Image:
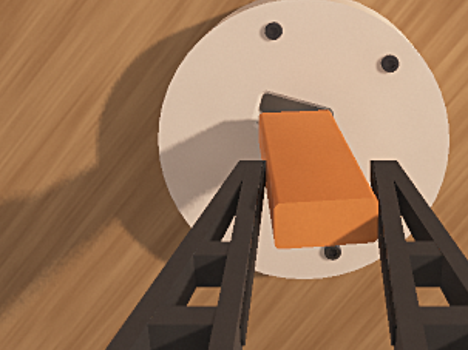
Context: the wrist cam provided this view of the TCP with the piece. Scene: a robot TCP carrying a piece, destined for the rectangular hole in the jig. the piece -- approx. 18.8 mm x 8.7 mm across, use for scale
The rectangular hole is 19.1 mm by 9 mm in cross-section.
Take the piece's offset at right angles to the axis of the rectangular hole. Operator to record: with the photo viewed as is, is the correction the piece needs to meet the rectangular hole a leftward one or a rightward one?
Leftward

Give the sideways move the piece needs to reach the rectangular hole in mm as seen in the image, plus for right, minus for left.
-1 mm

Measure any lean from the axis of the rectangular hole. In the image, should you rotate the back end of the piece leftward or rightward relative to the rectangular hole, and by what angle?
Leftward, 8°

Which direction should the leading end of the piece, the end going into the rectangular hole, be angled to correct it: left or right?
right

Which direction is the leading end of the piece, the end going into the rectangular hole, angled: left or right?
left

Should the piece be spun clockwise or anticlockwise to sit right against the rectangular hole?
clockwise
